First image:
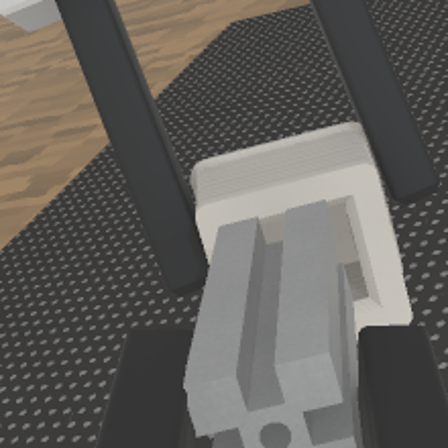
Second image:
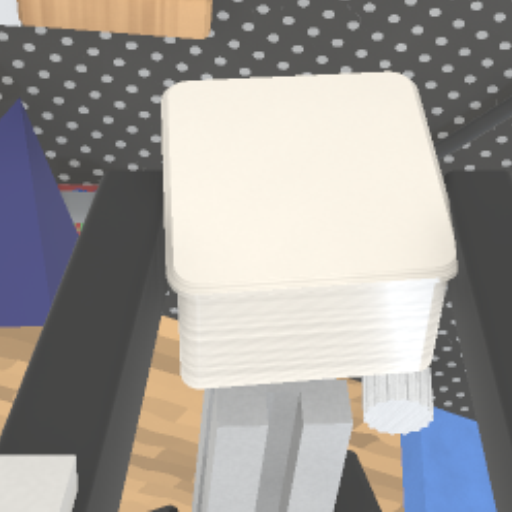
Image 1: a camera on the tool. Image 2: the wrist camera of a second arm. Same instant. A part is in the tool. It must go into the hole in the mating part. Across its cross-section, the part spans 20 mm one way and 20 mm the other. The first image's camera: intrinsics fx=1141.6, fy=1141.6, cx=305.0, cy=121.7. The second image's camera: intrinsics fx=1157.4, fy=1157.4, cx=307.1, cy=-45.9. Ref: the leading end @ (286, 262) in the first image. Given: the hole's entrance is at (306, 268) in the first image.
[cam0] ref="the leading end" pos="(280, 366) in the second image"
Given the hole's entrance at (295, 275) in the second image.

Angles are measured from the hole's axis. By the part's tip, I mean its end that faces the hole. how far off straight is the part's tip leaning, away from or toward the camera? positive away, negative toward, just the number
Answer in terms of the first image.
+2°
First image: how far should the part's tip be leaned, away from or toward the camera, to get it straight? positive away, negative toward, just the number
-2°
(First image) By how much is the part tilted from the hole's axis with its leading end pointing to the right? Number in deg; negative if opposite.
4
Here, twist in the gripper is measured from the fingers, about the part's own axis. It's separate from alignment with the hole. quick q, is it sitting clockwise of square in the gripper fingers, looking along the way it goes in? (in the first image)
no
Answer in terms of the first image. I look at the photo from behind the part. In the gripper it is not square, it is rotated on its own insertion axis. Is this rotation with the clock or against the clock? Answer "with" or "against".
against
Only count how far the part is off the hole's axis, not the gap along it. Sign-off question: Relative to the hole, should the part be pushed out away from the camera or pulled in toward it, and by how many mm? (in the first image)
Out away from the camera, 7 mm
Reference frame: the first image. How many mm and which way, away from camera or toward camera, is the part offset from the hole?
7 mm toward the camera.
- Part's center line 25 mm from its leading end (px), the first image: (282, 322)
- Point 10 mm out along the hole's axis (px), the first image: (310, 290)
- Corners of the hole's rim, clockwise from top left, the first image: (240, 233), (345, 205), (370, 301), (267, 328)
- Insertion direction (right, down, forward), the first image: [-0.07, -0.29, 0.95]
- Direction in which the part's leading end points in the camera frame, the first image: [0.01, -0.26, 0.96]
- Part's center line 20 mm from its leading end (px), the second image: (267, 443)
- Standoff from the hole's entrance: 12 mm
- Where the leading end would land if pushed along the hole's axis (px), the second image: (282, 318)
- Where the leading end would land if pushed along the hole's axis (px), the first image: (283, 237)
